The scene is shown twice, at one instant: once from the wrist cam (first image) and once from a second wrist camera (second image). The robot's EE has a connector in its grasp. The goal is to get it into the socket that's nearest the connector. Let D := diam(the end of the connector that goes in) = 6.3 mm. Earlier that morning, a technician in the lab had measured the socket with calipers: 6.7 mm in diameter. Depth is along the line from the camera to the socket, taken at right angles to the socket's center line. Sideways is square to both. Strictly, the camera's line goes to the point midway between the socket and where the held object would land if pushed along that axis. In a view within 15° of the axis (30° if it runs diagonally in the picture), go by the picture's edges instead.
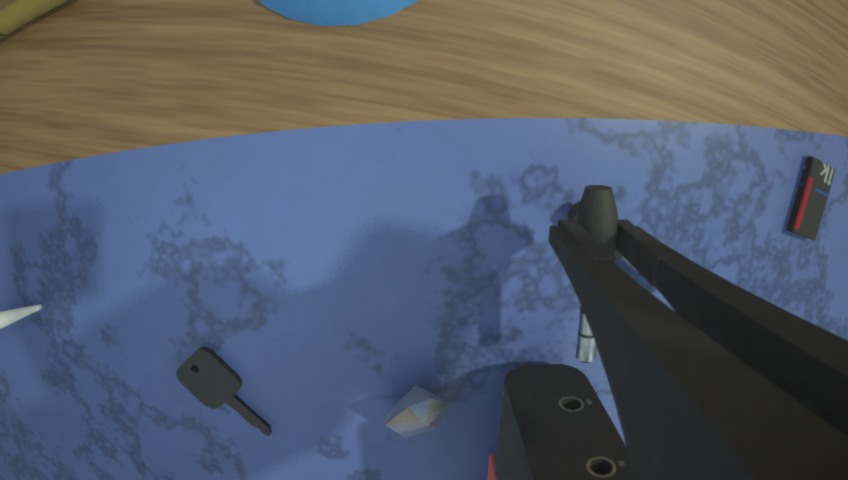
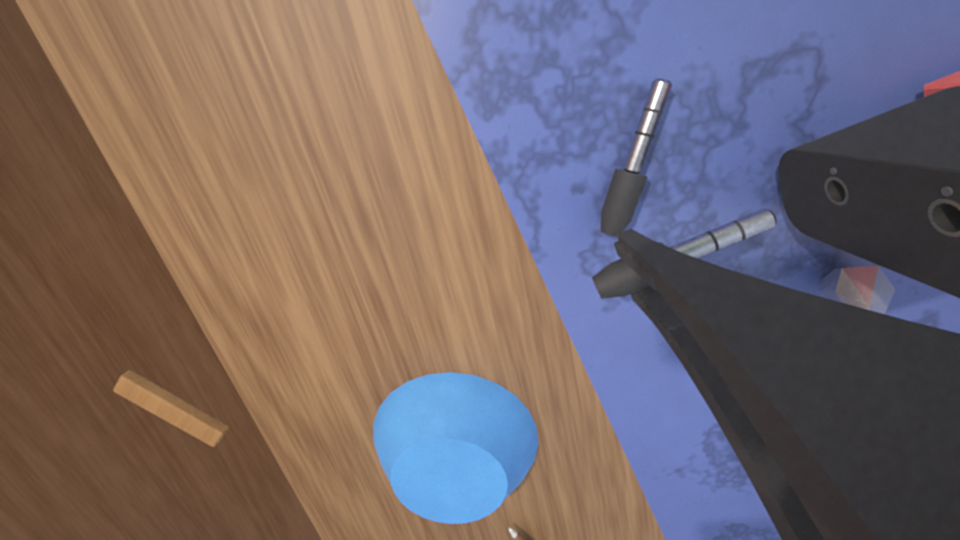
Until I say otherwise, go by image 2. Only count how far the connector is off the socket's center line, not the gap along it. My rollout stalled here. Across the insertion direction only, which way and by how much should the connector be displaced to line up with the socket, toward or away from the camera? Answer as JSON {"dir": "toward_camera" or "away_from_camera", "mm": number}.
{"dir": "away_from_camera", "mm": 2.9}
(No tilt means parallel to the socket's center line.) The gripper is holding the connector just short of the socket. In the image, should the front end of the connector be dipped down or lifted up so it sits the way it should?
down
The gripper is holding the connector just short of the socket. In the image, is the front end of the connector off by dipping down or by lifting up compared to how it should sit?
up
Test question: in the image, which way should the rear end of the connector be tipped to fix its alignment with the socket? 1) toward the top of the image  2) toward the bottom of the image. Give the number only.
1
